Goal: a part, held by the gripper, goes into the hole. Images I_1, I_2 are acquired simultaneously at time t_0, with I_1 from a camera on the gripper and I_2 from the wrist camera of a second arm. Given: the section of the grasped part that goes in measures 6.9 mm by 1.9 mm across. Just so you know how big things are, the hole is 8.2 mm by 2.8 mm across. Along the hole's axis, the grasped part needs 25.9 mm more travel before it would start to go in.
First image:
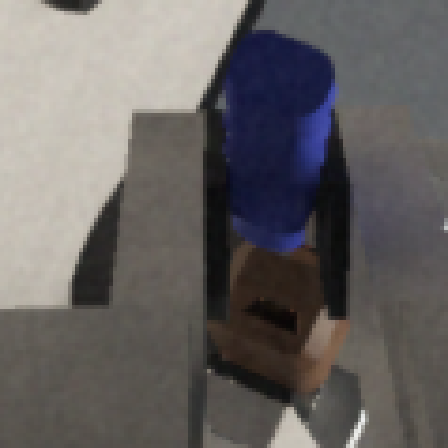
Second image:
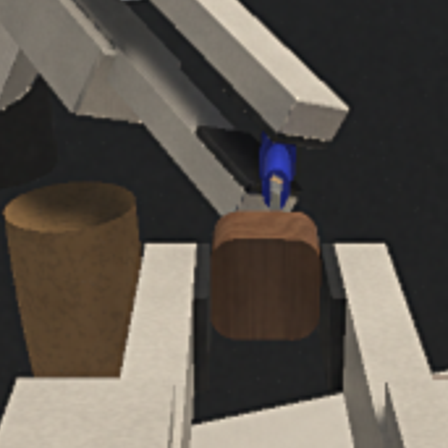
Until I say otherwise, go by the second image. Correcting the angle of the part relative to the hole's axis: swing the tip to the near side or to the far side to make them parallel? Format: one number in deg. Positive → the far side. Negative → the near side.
-7
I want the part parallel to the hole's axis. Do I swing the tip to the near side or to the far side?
near side
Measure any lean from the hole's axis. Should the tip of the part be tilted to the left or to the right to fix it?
The tip should be tilted to the right.
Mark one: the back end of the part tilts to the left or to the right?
right
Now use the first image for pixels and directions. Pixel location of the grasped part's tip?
[266, 241]
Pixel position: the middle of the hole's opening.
[274, 313]
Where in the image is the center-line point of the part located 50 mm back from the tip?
[277, 121]
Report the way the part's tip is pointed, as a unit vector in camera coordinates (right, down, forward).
[0.02, 0.28, 0.96]
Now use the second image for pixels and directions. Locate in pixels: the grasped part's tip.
[275, 206]
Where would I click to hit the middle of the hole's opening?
[254, 251]
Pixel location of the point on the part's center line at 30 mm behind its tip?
[278, 147]
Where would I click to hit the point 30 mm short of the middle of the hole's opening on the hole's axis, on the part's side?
[256, 198]
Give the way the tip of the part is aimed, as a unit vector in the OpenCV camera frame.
[-0.05, 0.48, -0.87]
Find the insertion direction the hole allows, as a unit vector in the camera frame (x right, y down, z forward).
[-0.03, 0.37, -0.93]
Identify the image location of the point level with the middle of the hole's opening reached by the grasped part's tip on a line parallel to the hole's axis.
[276, 252]
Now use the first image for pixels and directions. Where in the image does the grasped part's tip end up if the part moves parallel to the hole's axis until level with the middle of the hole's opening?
[285, 289]
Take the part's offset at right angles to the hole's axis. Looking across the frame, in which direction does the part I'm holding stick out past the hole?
To the right.
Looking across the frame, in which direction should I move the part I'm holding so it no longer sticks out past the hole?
To the left.
